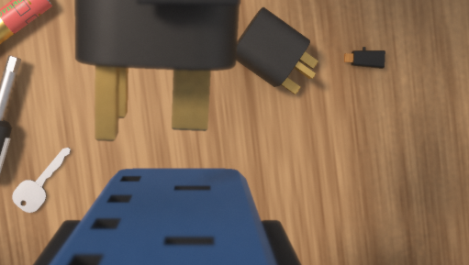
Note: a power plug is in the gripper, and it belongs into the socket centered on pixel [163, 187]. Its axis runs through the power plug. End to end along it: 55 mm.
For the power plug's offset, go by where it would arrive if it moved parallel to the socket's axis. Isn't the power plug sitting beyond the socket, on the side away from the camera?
No
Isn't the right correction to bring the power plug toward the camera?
No
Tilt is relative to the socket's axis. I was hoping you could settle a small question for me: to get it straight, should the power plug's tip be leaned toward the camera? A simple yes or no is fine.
Yes
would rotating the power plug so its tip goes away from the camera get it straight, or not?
no
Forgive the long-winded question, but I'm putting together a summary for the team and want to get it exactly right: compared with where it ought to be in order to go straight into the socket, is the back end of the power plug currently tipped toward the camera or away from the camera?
Toward
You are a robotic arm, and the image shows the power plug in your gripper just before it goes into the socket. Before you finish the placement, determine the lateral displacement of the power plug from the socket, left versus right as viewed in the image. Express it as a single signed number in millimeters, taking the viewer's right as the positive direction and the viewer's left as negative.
-1.6 mm
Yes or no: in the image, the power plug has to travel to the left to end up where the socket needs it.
No
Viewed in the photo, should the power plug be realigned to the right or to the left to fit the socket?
Right
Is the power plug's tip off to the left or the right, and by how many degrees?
The left, 2°
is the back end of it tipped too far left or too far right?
right
